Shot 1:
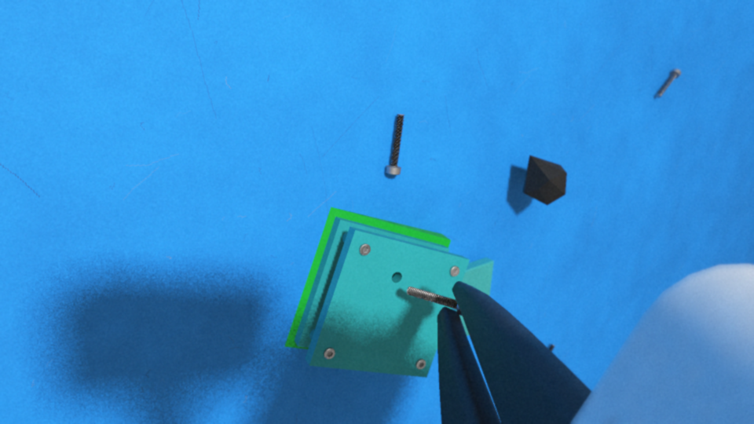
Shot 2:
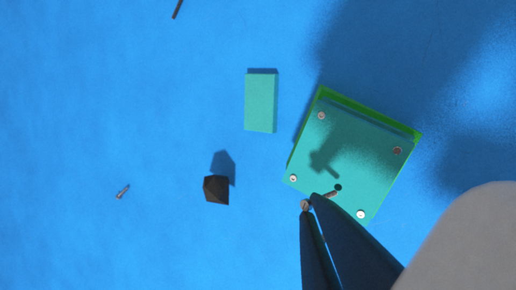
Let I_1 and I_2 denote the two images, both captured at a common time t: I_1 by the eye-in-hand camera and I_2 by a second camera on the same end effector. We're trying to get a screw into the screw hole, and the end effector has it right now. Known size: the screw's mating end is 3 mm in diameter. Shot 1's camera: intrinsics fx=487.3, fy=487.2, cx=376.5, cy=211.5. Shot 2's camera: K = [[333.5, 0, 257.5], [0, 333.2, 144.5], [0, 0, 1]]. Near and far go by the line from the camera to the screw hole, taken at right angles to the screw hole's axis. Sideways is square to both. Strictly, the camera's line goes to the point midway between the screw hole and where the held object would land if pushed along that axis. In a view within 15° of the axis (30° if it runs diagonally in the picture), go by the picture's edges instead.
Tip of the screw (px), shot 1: x=408, y=290
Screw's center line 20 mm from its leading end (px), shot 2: x=307, y=204
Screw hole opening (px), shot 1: x=396, y=277

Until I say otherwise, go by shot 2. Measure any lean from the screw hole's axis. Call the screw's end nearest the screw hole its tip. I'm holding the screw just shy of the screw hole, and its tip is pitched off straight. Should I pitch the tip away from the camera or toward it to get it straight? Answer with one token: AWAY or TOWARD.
AWAY

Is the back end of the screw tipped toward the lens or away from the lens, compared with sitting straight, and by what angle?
Away from the lens, 11°
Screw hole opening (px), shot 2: x=338, y=187
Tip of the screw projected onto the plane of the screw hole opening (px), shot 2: x=339, y=185
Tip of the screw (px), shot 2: x=335, y=192
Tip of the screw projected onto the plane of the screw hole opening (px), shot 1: x=395, y=280
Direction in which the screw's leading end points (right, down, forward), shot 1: [-0.79, -0.15, 0.59]

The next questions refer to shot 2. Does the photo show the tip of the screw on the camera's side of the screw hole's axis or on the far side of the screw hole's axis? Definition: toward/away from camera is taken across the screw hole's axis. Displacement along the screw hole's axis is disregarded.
Camera's side

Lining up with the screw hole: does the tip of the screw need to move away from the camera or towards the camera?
Away
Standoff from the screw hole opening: 10 mm
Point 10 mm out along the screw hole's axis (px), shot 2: x=334, y=194

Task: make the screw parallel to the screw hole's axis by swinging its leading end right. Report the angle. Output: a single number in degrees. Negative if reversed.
-25

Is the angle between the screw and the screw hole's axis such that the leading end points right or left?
Right
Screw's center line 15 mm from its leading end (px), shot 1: x=448, y=302
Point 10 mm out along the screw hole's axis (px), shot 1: x=410, y=287
